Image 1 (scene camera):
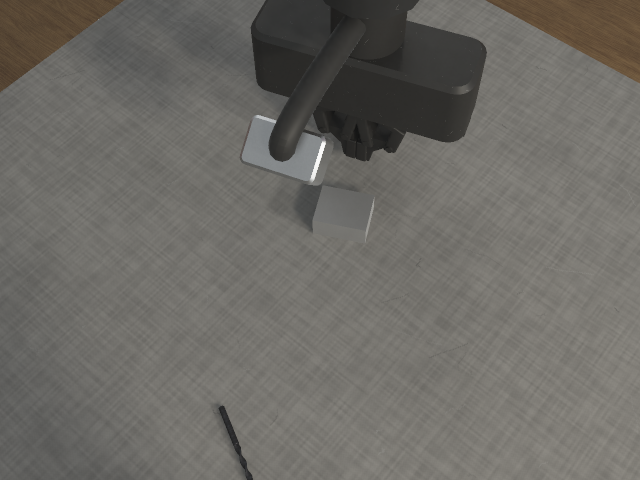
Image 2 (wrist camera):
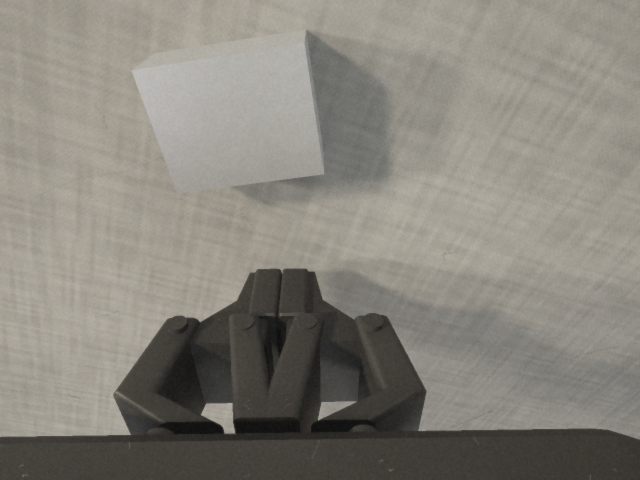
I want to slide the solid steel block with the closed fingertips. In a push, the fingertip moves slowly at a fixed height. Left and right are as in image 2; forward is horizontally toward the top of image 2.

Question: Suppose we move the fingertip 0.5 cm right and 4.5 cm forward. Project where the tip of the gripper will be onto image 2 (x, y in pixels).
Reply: (297, 154)

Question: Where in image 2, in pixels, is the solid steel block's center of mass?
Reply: (239, 113)

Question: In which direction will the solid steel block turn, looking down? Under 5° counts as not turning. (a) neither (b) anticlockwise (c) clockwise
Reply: b
